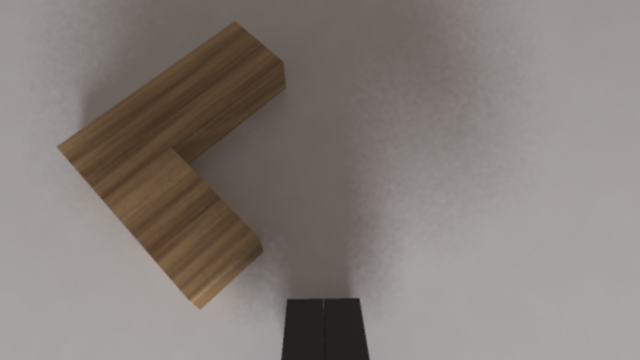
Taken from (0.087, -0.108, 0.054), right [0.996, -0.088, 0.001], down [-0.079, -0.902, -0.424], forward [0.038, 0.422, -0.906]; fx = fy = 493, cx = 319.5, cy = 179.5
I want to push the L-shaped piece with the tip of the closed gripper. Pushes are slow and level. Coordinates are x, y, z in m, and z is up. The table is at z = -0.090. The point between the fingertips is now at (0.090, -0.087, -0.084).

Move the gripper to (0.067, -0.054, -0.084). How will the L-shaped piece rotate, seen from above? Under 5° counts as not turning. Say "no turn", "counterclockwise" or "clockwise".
no turn

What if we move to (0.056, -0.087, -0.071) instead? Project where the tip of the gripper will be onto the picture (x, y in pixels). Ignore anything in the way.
(184, 330)

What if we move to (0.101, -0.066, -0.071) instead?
(357, 233)
